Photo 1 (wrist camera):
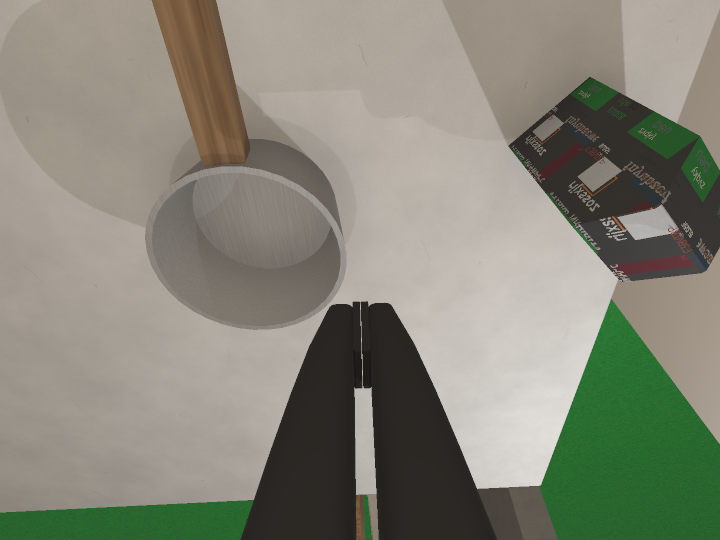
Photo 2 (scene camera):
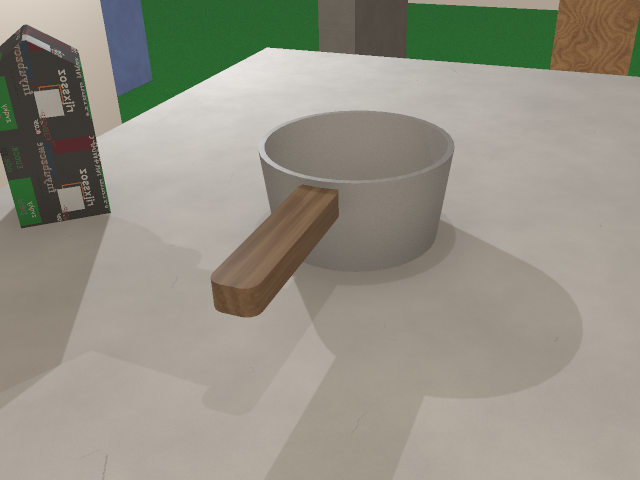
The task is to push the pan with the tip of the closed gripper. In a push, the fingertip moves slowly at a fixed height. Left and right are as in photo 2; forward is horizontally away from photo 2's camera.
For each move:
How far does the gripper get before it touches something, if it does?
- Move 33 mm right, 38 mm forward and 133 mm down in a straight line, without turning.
About 111 mm
